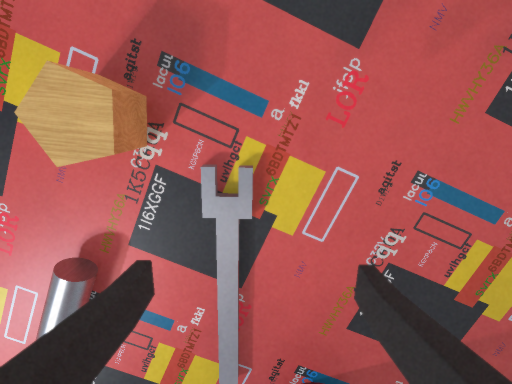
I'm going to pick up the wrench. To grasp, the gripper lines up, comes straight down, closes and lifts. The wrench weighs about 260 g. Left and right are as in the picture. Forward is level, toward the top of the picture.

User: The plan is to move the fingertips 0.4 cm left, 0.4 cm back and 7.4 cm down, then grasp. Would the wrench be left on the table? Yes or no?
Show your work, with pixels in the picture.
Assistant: Open fingertips: (190, 219) and (310, 221)
Their height above the table: 2.3 cm
Way in: clear.
Between the pads: nothing. They close 1.3 cm short of it.
Answer: Yes

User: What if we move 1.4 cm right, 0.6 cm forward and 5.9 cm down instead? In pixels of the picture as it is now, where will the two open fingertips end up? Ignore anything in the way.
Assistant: (213, 211) and (345, 214)

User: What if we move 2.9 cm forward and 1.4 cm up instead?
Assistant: (127, 222) and (380, 227)

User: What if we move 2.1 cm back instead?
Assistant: (158, 322) and (351, 326)

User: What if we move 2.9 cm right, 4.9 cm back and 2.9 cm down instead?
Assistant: (236, 327) and (382, 330)
